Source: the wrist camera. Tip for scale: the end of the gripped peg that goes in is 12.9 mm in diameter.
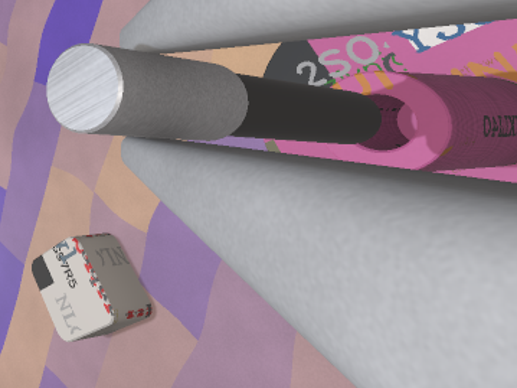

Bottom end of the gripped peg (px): [345, 117]
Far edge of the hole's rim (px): [341, 122]
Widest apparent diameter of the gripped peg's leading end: 69 px
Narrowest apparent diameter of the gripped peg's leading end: 53 px
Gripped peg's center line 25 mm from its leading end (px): [288, 111]
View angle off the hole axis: 23.0°
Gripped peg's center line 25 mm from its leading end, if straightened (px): [280, 117]
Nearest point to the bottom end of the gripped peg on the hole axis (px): [345, 122]
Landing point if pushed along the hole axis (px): [376, 117]

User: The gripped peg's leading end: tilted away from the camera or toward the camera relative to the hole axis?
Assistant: Away

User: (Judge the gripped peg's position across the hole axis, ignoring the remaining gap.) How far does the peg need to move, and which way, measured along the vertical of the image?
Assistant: 1 mm toward the bottom

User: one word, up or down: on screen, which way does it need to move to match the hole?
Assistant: down

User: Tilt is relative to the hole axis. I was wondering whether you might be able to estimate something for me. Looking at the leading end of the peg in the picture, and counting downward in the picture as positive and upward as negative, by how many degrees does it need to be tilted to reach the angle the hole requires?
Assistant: -3.2°

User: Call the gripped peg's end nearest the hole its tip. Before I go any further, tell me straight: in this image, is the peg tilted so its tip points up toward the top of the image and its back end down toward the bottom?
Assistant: No
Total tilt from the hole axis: 4.9°
